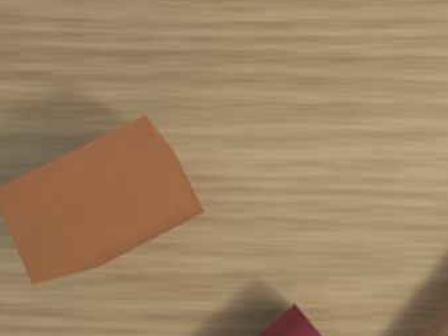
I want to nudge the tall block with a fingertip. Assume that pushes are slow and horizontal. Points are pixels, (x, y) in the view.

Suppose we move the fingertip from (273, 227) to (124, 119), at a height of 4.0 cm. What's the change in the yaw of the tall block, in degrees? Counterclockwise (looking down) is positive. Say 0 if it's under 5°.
61
